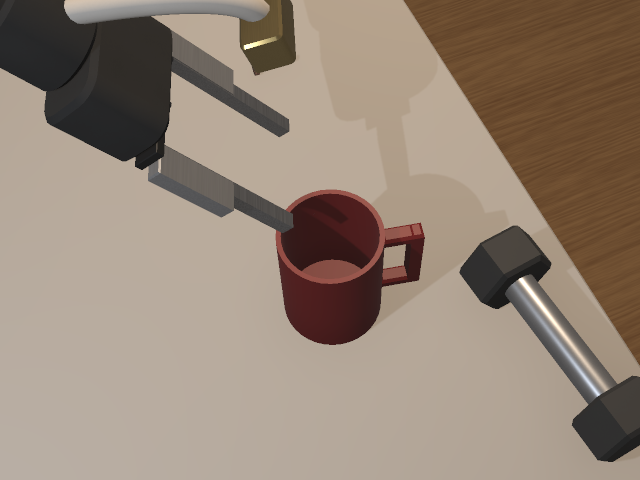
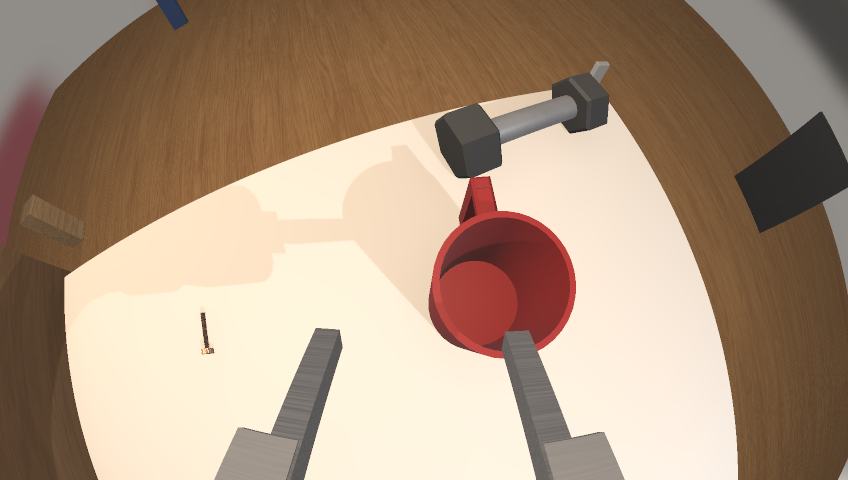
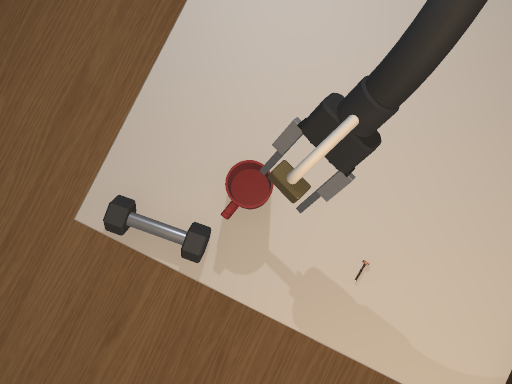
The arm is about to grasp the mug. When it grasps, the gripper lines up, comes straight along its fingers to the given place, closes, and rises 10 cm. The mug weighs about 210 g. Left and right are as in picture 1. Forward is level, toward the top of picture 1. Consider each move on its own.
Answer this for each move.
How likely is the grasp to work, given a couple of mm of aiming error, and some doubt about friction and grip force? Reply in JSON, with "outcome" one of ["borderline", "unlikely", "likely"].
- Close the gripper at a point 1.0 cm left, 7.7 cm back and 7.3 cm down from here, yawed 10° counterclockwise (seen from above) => {"outcome": "unlikely"}
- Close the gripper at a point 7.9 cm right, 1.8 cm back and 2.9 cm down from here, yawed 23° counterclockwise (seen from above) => {"outcome": "likely"}
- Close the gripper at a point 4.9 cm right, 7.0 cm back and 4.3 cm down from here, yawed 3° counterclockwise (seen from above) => {"outcome": "likely"}
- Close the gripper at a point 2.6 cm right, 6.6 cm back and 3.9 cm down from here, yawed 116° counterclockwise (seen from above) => {"outcome": "unlikely"}
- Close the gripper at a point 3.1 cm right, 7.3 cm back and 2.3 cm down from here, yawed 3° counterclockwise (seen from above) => {"outcome": "likely"}
